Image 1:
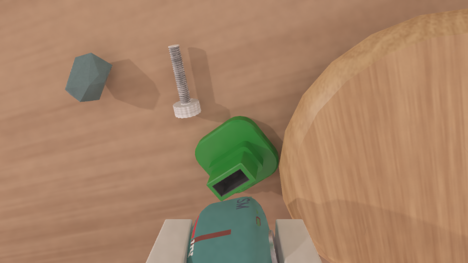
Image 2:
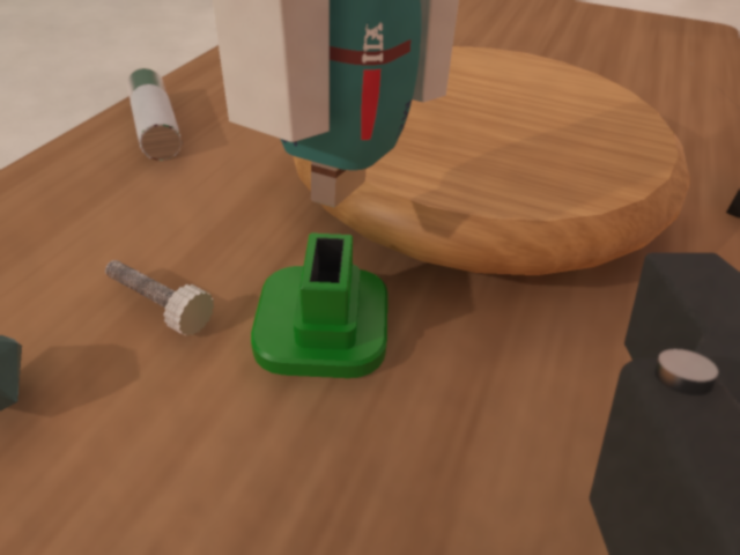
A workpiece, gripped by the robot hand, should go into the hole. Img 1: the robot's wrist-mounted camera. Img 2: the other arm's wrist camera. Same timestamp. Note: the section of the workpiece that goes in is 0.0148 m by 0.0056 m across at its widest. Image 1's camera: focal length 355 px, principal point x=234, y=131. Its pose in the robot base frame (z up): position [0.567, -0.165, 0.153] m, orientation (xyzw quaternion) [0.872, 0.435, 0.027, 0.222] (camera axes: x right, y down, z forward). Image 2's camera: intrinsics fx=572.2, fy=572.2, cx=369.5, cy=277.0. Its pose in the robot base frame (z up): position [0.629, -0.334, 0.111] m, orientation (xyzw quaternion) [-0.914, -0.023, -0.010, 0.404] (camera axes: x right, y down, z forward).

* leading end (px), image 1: x=235, y=205
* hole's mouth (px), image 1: x=230, y=183
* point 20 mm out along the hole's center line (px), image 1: x=222, y=211
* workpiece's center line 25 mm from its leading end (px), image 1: x=233, y=249
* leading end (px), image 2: x=339, y=191
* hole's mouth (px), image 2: x=327, y=259
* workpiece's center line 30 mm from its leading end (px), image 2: x=346, y=47
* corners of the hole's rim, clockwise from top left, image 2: x=317, y=238, x=343, y=239, x=338, y=282, x=310, y=281
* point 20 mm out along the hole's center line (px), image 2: x=326, y=186
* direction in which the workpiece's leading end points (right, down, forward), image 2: [-0.08, 0.82, 0.57]
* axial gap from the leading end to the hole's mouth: 16.3 mm
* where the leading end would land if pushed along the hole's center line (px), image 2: x=339, y=249
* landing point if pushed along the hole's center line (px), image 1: x=240, y=183

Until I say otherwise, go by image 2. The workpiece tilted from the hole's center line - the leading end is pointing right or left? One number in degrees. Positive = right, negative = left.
-3

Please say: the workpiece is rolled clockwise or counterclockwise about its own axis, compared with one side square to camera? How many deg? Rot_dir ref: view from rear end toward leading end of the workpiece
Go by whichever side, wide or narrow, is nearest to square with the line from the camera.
clockwise, 26 degrees

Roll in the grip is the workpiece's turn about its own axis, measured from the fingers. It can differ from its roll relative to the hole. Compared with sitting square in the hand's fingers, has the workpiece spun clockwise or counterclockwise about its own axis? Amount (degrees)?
counterclockwise, 15 degrees

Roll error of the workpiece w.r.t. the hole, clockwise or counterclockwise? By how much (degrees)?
clockwise, 24 degrees

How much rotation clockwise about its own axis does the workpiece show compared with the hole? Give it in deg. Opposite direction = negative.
24

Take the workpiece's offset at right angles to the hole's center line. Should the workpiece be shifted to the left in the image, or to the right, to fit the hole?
It should be shifted to the left.

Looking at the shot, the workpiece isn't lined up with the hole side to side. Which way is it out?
Right

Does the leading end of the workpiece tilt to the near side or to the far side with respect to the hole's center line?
near side

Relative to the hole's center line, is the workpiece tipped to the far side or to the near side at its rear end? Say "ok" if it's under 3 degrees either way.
far side

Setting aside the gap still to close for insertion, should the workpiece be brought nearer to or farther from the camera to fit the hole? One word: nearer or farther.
nearer

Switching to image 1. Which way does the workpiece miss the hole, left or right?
right
